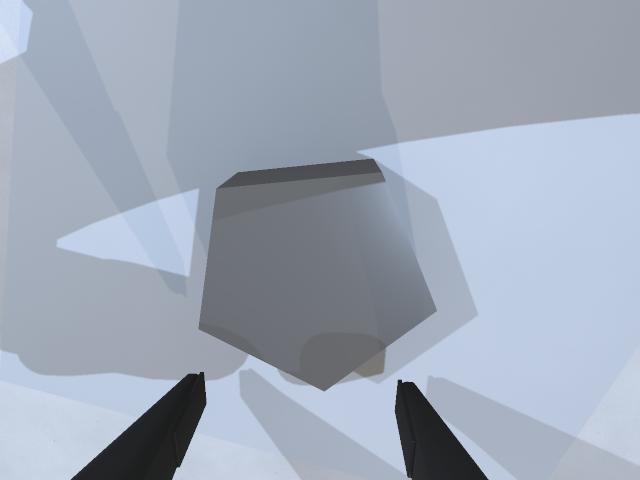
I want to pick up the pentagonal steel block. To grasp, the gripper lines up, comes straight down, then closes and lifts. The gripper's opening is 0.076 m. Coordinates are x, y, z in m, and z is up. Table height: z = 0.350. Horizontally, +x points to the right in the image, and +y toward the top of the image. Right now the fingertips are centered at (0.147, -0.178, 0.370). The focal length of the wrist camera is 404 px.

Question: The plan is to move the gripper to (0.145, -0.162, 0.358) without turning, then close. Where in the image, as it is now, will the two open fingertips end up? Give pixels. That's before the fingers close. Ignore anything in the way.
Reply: (205, 335) and (389, 341)

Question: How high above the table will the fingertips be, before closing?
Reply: 0.008 m

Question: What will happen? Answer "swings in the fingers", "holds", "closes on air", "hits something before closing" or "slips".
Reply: slips

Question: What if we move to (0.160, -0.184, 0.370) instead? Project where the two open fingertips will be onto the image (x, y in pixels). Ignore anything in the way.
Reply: (239, 400) and (428, 407)

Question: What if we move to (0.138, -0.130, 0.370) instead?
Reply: (170, 276) and (381, 283)
